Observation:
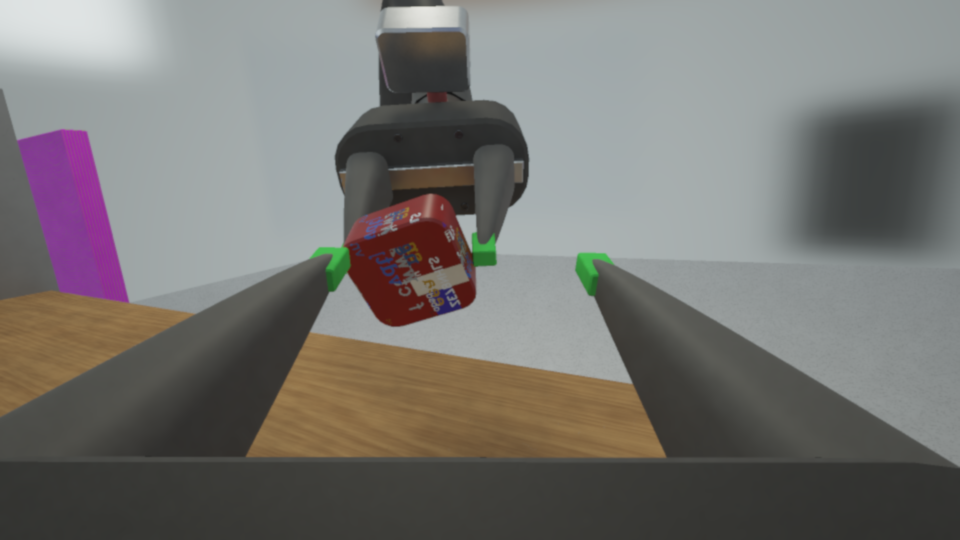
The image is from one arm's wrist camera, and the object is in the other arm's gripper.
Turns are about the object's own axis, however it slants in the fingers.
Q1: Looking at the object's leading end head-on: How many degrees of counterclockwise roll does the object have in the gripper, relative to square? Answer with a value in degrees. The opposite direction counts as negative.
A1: 16
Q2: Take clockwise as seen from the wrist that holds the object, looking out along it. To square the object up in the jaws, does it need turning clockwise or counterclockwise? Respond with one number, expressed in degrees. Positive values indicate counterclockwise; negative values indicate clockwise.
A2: 16
